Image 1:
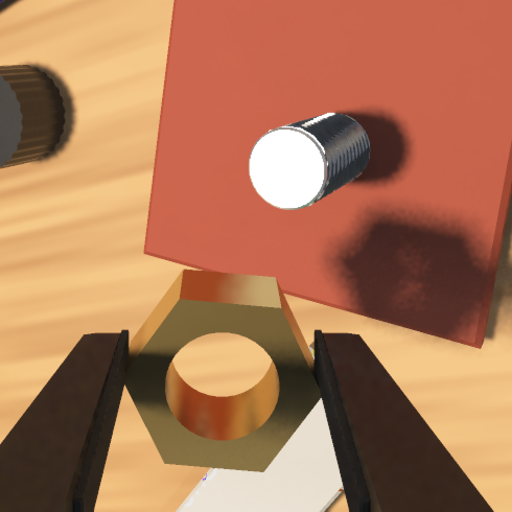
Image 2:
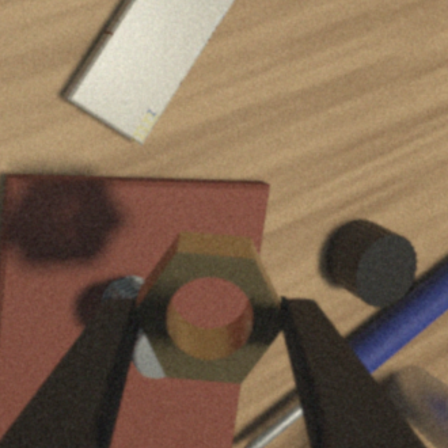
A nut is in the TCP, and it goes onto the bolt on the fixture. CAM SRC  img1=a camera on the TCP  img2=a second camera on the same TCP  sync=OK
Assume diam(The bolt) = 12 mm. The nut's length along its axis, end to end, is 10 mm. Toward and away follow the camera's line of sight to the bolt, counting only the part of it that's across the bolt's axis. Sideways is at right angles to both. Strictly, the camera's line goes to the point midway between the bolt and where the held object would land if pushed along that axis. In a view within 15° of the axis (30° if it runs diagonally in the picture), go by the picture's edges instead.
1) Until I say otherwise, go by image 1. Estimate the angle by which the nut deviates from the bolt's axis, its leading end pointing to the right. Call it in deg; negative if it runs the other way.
-24

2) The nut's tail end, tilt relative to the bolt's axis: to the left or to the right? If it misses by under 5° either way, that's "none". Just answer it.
Right

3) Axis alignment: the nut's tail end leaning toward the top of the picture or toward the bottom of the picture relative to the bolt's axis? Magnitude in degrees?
3° down

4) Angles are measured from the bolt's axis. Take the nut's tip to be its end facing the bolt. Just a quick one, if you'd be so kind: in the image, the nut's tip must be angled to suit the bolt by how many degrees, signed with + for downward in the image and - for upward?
+3°

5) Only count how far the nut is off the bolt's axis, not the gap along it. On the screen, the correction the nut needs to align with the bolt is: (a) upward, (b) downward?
(a) upward

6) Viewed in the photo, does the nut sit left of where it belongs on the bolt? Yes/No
Yes

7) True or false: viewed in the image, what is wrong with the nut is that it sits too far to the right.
False
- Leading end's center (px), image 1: (222, 348)
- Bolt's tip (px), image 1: (286, 169)
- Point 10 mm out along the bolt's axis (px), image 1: (258, 180)
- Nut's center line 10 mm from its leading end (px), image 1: (222, 386)
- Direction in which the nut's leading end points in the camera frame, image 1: [0.00, -0.14, 0.99]
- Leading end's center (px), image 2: (209, 291)
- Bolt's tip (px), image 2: (163, 351)
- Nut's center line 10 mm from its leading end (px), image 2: (209, 318)
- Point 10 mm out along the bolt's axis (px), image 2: (183, 378)
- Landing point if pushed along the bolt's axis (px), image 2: (170, 252)
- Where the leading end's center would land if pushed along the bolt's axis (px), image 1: (274, 305)

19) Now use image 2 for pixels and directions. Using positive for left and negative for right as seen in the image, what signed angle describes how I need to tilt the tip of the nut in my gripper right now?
18°

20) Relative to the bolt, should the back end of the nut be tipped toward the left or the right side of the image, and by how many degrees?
Toward the right side, 18 degrees
